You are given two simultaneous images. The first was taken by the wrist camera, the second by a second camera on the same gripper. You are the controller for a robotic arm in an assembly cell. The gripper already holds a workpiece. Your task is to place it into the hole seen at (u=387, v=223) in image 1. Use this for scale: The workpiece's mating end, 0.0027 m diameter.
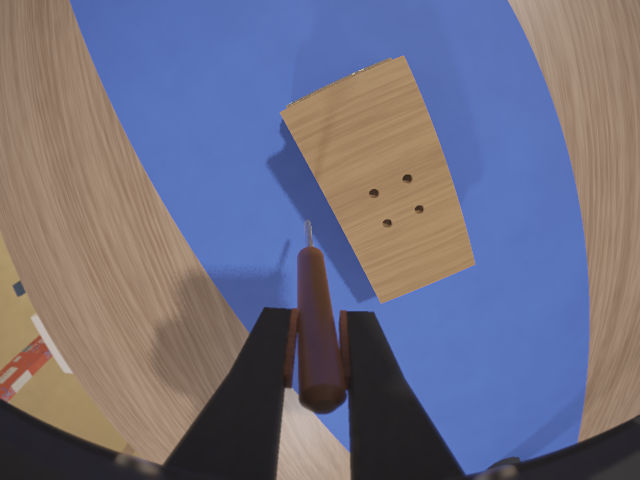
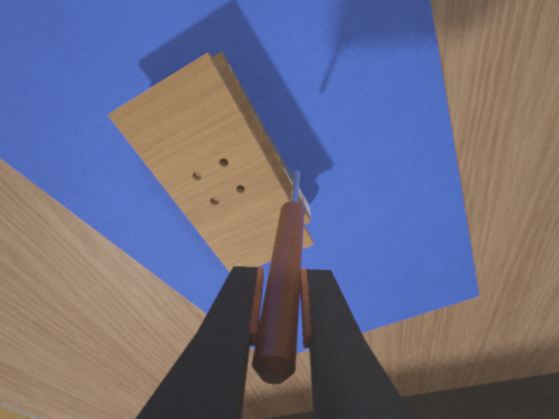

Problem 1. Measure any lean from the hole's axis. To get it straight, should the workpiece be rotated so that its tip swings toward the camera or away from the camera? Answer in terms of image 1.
Toward the camera

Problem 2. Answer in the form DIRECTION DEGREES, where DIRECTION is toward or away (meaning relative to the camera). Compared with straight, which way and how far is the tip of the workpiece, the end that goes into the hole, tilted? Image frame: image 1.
away 3

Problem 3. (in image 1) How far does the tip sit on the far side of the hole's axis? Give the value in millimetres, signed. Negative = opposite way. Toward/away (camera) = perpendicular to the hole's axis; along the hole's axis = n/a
-8.2

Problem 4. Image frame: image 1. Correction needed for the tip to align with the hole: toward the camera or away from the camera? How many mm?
away, 8.2 mm

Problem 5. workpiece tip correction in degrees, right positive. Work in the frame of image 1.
5

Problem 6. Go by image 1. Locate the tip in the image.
[307, 219]

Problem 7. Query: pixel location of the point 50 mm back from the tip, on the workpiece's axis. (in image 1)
[312, 285]

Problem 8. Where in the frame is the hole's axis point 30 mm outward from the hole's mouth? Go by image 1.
[401, 262]

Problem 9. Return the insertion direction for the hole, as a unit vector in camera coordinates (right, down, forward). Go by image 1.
[0.02, -0.48, 0.88]

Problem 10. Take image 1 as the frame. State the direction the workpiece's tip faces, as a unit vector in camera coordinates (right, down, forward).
[-0.07, -0.42, 0.91]

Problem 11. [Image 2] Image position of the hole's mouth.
[223, 162]

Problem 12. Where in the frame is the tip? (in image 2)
[297, 169]

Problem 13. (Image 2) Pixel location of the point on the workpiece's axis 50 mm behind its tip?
[289, 239]

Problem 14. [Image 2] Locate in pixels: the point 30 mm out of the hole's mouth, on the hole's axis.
[207, 190]

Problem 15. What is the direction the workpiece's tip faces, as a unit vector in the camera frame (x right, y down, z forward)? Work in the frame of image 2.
[0.10, -0.54, 0.83]

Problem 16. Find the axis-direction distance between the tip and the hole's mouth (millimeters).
1.7 mm

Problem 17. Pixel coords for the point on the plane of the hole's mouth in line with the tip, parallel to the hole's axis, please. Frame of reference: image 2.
[297, 168]

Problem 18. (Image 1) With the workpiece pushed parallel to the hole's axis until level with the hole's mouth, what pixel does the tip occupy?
[307, 217]
